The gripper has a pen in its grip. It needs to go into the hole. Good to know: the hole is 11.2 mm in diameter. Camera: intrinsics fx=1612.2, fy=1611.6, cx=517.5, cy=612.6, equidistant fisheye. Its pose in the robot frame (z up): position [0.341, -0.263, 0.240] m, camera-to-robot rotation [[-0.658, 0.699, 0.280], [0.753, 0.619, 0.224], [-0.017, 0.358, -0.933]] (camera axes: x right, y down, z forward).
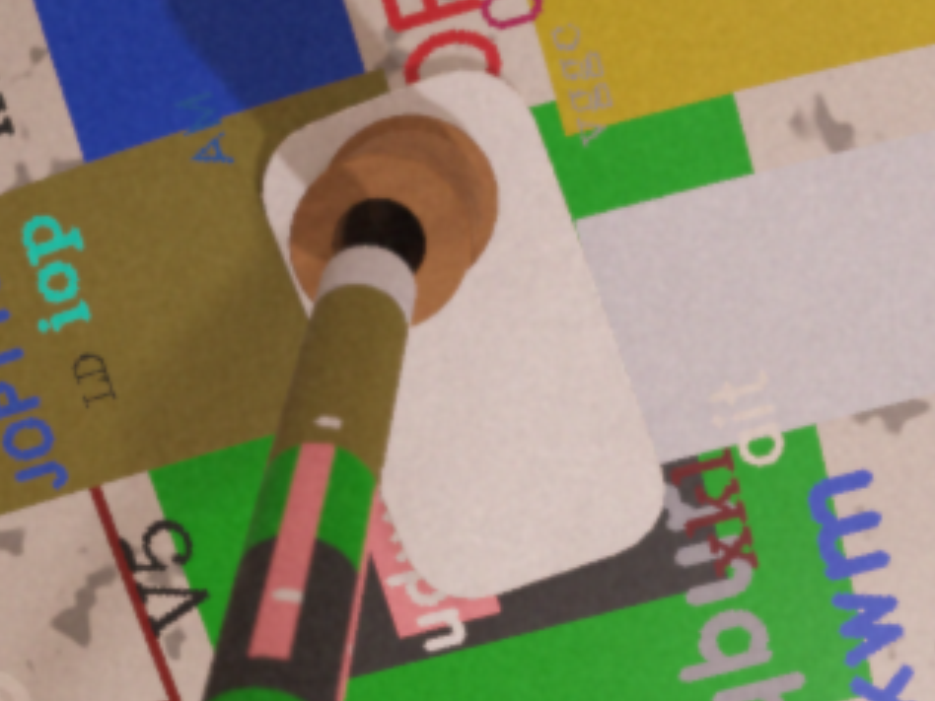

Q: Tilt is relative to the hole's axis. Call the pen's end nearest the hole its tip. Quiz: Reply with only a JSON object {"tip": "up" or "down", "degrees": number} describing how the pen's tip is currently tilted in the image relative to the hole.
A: {"tip": "up", "degrees": 17}

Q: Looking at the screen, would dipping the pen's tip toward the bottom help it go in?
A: Yes

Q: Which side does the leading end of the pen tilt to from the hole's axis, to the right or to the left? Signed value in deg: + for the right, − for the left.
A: 1

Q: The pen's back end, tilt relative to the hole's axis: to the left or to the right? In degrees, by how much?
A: 1° left

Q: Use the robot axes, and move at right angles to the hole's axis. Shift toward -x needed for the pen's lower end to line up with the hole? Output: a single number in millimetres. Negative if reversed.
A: 3

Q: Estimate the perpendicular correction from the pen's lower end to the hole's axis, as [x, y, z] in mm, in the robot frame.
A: [-2.5, -2.0, 0.0]

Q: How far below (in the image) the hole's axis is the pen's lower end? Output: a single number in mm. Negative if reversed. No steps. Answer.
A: 3

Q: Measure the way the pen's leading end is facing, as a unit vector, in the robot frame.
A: [-0.23, -0.19, -0.96]
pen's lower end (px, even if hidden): (368,285)
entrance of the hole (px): (379,244)
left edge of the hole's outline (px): (331,244)
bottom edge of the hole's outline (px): (379,290)
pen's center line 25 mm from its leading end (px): (341,398)
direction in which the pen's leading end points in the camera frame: [0.03, -0.62, 0.79]

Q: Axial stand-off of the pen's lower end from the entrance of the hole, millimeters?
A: Unclear from nearly end-on: probably 2 to 22 mm. A look from the side would help.
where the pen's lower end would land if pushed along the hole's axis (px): (378,271)
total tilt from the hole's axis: 17°
